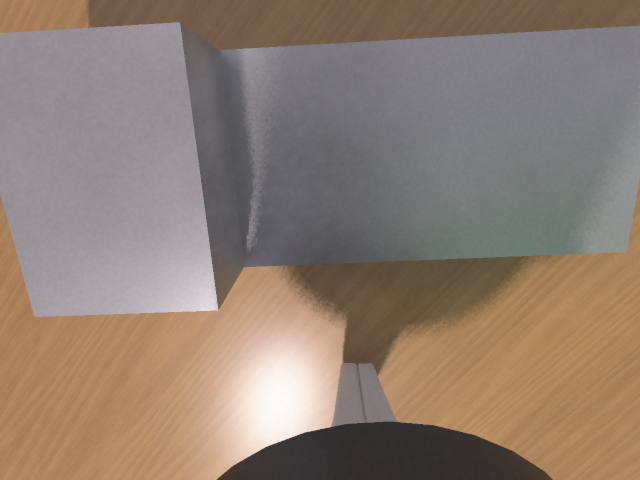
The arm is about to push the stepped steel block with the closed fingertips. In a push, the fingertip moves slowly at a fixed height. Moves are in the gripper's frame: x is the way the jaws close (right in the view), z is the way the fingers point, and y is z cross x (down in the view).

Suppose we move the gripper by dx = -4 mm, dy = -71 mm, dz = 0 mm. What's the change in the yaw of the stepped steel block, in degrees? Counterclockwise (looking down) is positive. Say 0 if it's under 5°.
20
